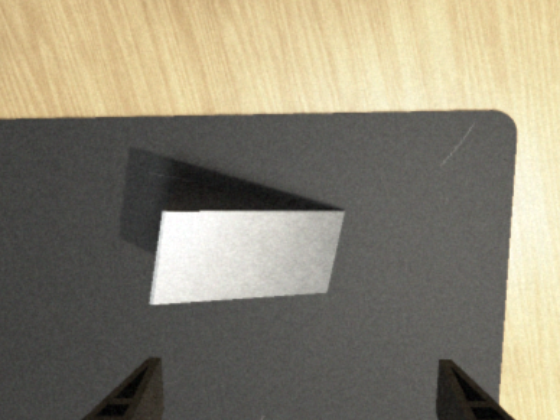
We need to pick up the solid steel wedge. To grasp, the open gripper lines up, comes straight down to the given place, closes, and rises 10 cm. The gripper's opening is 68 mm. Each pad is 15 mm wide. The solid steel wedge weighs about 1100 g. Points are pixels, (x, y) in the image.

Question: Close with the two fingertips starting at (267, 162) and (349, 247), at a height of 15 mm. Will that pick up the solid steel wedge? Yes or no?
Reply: No
